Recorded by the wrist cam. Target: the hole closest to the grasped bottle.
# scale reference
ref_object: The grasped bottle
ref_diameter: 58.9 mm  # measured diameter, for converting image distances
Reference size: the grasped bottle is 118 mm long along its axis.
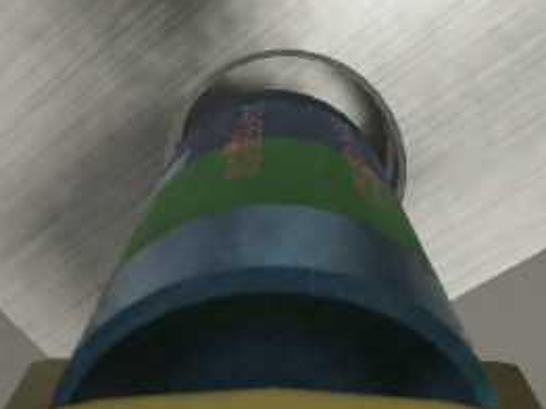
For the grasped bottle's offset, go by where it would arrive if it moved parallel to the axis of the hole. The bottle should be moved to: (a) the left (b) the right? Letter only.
b
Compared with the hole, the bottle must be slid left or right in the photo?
Right
